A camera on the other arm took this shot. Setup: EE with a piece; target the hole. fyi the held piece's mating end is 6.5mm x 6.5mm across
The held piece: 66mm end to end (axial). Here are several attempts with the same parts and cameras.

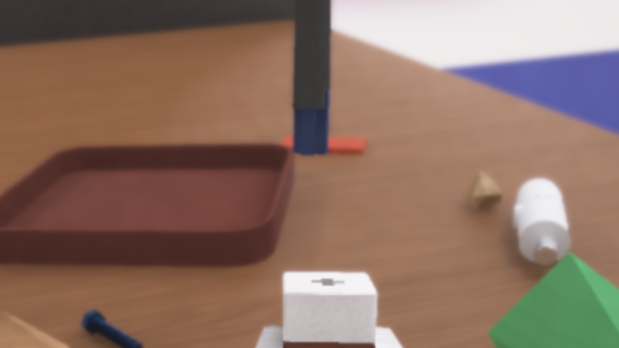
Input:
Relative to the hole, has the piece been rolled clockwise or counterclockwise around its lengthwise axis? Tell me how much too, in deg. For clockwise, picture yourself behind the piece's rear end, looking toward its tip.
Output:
clockwise, 15 degrees
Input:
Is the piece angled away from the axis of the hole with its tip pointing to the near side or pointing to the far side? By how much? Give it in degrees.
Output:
far side, 5 degrees
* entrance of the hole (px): [327, 281]
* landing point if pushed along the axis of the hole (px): [308, 281]
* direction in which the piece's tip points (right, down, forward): [0.01, 0.95, 0.30]

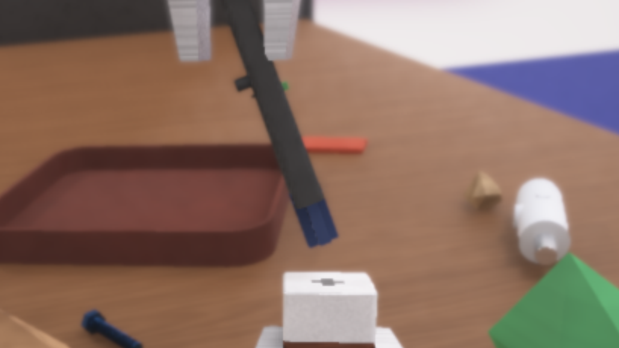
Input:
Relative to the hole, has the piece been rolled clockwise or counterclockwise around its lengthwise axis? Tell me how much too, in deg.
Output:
counterclockwise, 7 degrees
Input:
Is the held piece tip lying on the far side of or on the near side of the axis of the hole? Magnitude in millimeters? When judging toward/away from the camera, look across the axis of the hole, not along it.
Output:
far side, 4.2 mm
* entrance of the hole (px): [327, 281]
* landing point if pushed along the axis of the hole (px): [322, 277]
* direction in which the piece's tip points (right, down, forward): [0.36, 0.91, 0.20]
